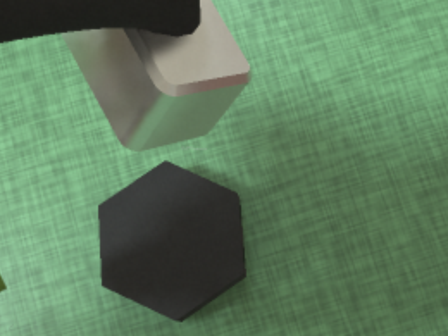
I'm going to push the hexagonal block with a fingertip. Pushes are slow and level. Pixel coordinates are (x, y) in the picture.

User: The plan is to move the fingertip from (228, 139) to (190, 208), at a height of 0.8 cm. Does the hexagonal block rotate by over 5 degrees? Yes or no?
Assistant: No
